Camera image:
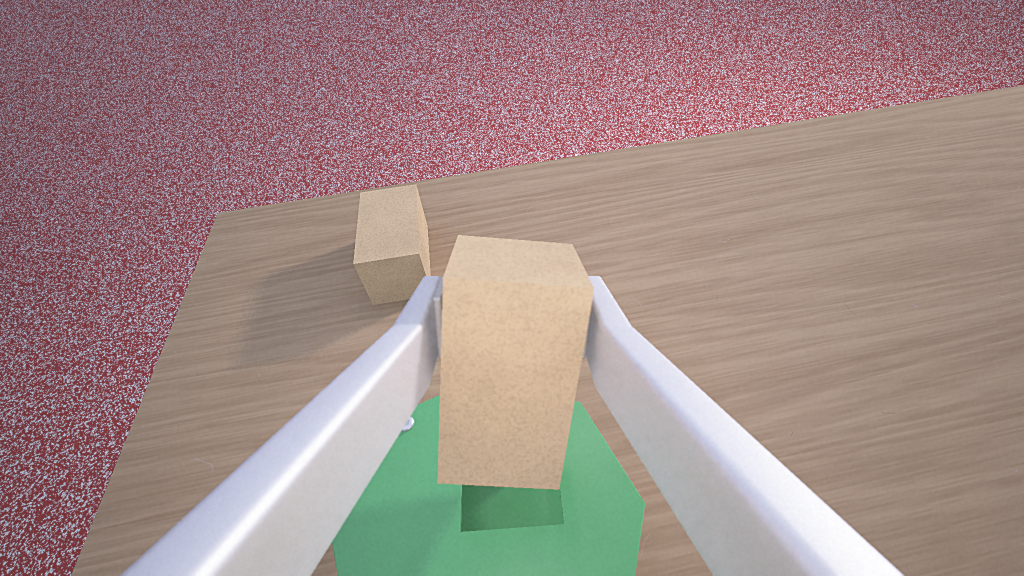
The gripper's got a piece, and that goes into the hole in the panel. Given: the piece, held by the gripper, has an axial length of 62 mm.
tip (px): (499, 442)
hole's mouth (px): (509, 473)
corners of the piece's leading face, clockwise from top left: (451, 404), (547, 410), (559, 489), (437, 483)
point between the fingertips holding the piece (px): (511, 304)
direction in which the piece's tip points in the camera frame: [-0.09, 0.92, 0.39]
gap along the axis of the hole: 27 mm
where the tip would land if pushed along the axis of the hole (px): (505, 470)
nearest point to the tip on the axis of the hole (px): (504, 446)
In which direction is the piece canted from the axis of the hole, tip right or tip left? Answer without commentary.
left
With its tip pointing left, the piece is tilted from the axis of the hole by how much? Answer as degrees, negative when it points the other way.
13
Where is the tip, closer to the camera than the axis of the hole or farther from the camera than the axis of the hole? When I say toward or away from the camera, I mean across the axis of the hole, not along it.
farther
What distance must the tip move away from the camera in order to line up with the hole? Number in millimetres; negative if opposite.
-2
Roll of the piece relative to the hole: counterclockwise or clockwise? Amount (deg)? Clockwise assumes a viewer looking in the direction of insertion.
3° clockwise
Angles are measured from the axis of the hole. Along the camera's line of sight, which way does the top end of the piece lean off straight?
Away from the camera
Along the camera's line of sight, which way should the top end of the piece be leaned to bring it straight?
Toward the camera
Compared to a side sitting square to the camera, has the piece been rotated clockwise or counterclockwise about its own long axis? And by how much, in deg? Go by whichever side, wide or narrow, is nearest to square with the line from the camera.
3° counterclockwise
